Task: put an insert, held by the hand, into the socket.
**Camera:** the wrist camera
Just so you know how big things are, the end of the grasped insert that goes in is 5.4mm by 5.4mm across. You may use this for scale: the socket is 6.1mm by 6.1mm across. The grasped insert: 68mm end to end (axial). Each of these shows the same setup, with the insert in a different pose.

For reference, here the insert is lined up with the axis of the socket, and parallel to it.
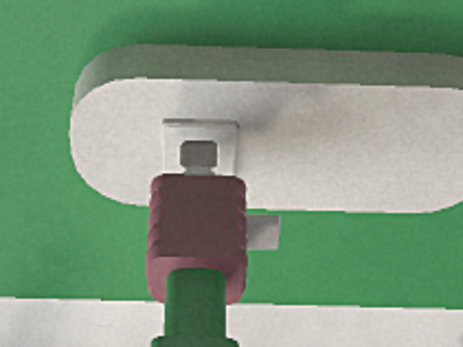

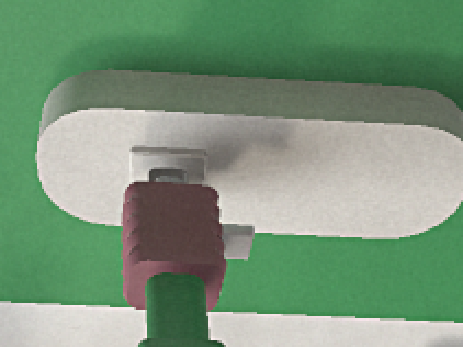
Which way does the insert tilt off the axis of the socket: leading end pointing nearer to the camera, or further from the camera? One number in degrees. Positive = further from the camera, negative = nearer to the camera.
6.3
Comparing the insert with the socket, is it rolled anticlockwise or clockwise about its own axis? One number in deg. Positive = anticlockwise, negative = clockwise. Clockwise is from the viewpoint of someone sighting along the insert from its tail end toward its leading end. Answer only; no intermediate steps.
-6.0

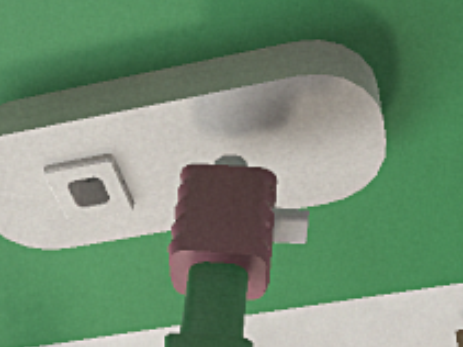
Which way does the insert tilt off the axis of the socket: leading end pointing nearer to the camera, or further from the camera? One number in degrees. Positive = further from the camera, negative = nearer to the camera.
-3.9
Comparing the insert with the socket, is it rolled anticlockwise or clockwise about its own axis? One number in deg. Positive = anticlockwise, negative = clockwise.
-13.5

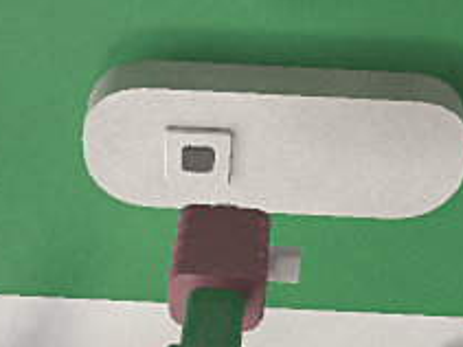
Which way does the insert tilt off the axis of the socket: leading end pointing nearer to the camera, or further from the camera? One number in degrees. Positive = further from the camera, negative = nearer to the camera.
5.2
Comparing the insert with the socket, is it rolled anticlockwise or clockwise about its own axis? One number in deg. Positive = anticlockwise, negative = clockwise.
0.0

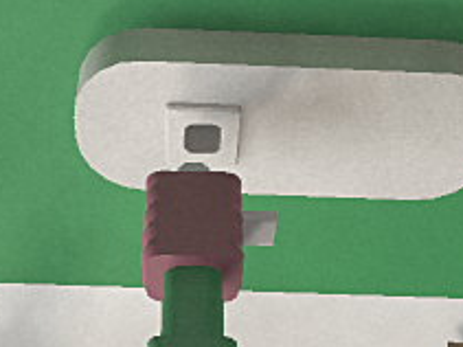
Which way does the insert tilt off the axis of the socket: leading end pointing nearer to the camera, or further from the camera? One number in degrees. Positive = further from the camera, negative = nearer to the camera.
-0.9
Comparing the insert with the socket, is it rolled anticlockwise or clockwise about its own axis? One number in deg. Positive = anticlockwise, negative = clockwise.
0.7

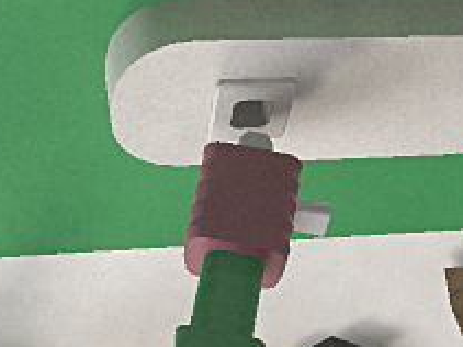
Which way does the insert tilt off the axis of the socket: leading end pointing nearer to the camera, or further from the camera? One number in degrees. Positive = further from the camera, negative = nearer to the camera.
3.9
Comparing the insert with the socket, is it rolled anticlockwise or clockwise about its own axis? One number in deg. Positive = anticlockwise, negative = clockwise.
2.5

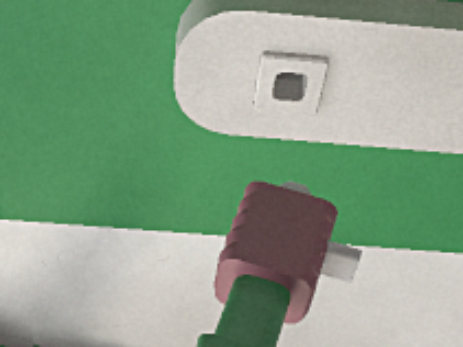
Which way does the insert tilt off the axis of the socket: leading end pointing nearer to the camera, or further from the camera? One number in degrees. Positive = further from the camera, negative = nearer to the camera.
3.7
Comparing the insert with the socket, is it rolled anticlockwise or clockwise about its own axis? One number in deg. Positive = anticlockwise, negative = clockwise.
-1.1

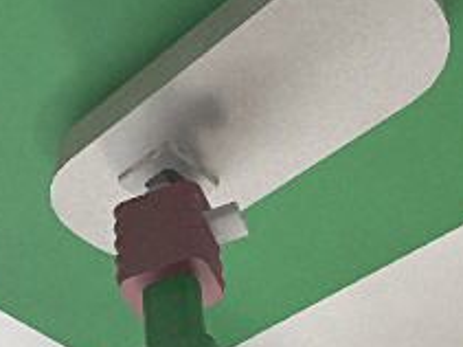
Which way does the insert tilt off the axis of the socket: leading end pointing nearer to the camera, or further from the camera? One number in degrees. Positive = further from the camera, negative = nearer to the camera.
4.4
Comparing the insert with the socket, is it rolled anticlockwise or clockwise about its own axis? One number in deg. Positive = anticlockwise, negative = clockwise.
-22.6
